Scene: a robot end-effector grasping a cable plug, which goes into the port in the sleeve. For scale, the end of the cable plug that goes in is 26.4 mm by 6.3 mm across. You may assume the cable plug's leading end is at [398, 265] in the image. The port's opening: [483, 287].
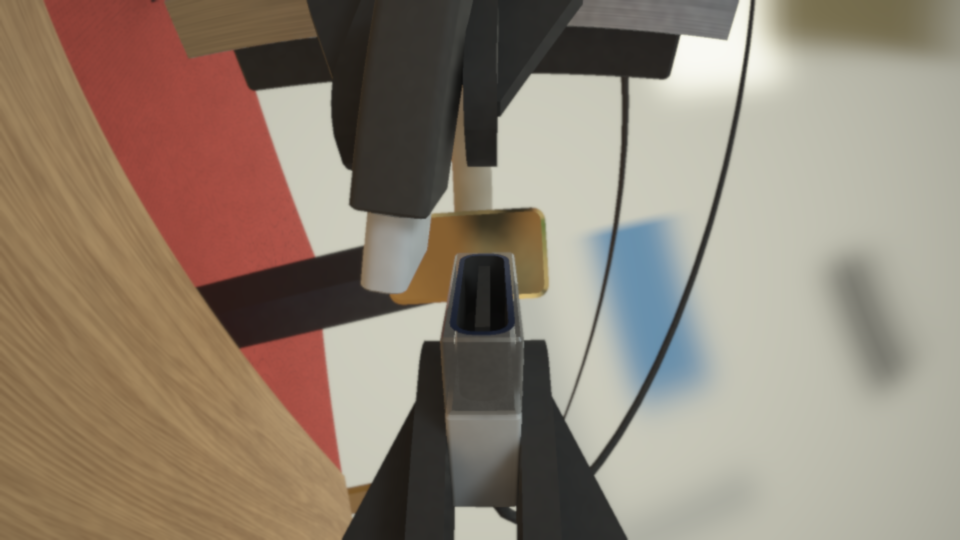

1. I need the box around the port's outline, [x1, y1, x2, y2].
[456, 255, 508, 331]
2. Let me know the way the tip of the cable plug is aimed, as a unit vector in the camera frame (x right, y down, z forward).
[-0.15, 0.94, 0.30]
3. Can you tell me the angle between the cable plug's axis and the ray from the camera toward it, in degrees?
72.6
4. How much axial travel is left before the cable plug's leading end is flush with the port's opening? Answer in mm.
2 mm
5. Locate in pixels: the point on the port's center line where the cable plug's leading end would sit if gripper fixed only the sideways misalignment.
[483, 276]
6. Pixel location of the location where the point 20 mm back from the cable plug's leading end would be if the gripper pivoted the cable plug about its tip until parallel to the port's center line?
[389, 137]
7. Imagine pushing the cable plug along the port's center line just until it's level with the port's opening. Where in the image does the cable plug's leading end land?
[398, 275]
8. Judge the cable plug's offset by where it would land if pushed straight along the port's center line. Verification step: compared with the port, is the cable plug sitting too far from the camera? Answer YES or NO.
YES
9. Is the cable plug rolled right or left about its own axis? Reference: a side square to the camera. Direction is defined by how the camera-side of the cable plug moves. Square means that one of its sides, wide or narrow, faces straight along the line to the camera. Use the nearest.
left
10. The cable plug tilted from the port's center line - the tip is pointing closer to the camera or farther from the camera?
closer
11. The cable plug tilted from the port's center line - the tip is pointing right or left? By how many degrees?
10.0 degrees left
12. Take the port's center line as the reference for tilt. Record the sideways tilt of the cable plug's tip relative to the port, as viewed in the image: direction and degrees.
Left, 10.0°
